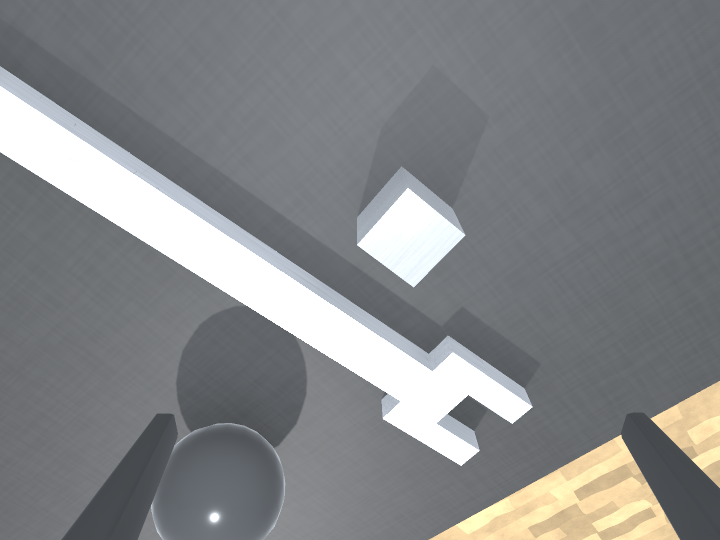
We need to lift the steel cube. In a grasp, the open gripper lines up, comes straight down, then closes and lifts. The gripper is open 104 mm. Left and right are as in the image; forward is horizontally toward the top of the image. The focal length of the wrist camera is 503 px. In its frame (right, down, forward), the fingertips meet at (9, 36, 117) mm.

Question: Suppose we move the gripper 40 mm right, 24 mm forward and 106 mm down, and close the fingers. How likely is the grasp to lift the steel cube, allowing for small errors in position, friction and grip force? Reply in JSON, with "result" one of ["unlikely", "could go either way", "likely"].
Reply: {"result": "unlikely"}
